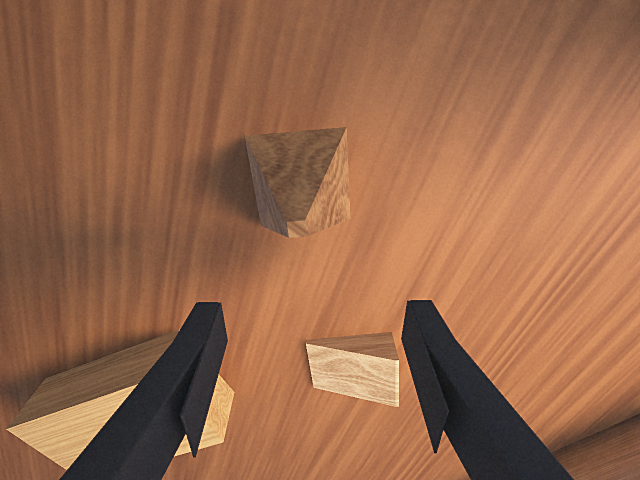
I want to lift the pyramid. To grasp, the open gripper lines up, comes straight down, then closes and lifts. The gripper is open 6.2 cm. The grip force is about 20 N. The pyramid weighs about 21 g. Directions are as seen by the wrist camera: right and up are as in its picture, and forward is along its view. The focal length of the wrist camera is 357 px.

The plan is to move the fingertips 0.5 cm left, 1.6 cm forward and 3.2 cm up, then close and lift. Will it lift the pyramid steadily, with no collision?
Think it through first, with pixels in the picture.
Open fingertips: (223, 230) and (382, 229)
Their height above the table: 3.3 cm
Way in: clear.
The fingers overlap it by 1.5 cm from their tips.
Width at the pads: 1.8 cm
Once gripped, the pads press on it about 20° from head-on.
Weight: about 21 g
Center of mass: (299, 191), 0.5 cm horizontally from the middle of where it's gripped
The pads can hold that.
Answer: Yes
